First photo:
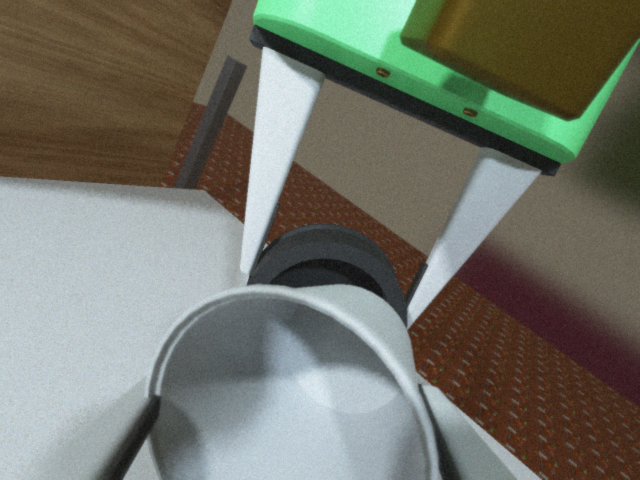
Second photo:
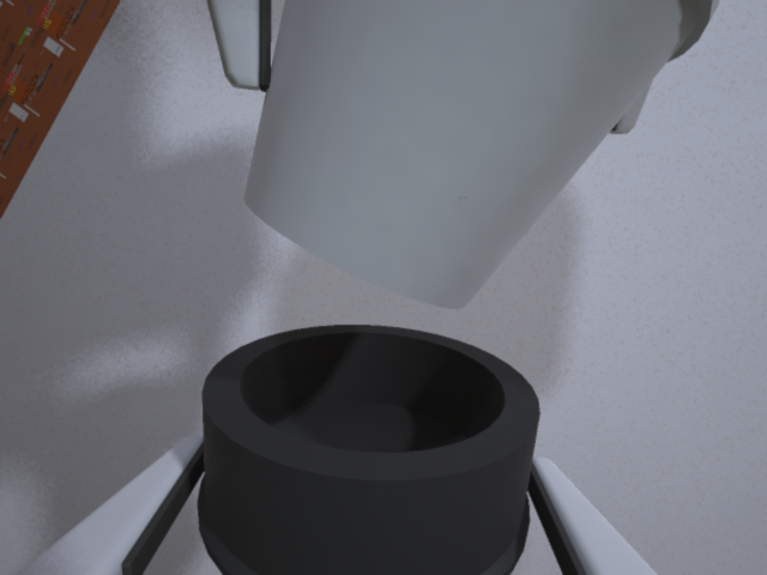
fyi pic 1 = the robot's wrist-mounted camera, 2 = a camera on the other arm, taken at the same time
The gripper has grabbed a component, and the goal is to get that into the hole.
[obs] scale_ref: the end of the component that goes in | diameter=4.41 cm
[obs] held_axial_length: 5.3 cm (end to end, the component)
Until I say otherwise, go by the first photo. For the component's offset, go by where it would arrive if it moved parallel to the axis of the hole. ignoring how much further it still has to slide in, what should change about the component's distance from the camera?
make it farther
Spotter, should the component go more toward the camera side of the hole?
No
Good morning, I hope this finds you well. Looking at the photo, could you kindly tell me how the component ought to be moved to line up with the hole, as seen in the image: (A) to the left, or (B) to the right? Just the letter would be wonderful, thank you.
A
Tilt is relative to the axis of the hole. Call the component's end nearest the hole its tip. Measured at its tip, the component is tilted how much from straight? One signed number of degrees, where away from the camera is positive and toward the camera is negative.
+11°
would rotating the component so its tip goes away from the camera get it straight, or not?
no
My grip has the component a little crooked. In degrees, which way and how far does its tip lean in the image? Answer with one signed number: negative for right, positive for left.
-20°
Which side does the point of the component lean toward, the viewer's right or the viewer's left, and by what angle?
The viewer's right, 20°
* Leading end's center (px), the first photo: (344, 350)
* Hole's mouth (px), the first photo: (323, 323)
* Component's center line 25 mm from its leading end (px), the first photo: (318, 383)
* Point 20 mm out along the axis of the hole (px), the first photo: (324, 349)
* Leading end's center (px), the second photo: (360, 247)
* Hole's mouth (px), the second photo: (374, 376)
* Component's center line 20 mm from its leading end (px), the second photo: (410, 145)
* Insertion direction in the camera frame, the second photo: [-0.07, 0.97, 0.24]
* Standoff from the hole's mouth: 29.0 mm
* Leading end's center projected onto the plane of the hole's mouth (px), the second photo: (352, 390)
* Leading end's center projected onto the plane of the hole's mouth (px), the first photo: (339, 311)
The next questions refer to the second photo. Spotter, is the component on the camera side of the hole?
Yes
